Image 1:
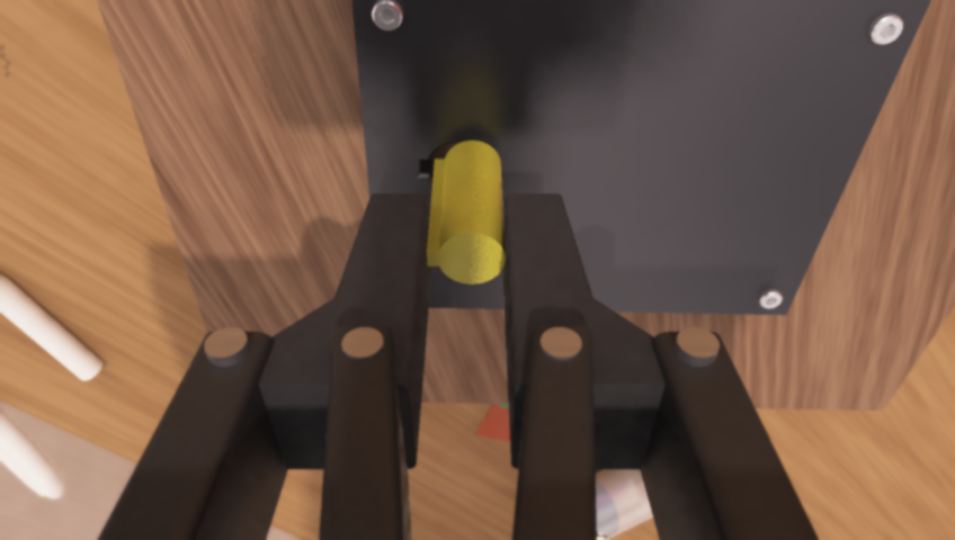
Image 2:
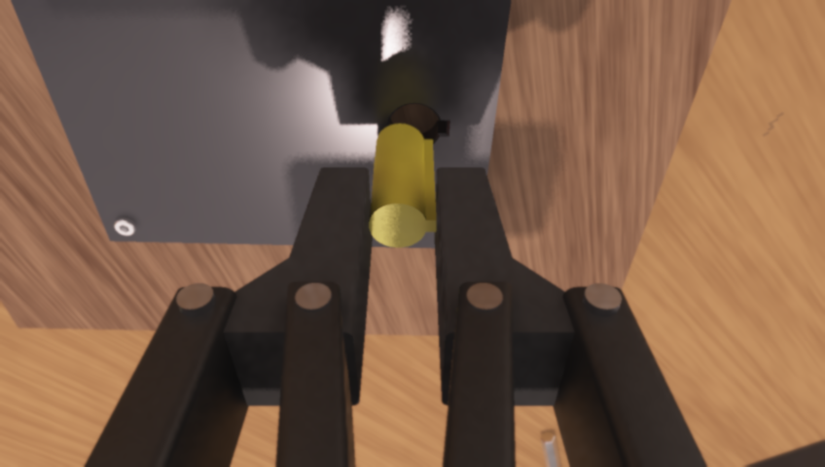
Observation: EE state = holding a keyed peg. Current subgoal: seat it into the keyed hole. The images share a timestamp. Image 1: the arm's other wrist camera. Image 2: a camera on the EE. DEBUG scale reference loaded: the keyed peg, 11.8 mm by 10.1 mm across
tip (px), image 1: [472, 165]
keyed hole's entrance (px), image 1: [456, 169]
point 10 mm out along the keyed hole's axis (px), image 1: [455, 201]
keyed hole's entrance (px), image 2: [414, 127]
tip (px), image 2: [400, 144]
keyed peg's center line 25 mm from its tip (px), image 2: [398, 222]
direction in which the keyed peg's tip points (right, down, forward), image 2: [0.00, -0.66, 0.75]
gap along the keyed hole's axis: 2.6 mm
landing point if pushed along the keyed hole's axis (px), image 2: [400, 138]
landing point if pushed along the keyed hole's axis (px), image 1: [472, 157]

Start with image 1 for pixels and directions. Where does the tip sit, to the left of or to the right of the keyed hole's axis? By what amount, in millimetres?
right, 2.8 mm

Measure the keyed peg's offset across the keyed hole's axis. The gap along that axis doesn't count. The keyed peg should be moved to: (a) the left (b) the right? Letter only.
a

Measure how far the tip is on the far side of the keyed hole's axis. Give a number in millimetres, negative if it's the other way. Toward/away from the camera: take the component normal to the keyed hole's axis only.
-2.6

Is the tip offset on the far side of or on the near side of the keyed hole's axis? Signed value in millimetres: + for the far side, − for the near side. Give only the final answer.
-2.6

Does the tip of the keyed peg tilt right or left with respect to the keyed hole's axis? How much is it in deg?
0°

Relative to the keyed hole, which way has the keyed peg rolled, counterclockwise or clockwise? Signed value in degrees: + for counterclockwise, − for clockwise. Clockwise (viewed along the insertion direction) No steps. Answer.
2

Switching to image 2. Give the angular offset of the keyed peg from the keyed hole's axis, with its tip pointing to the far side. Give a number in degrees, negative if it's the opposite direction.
0
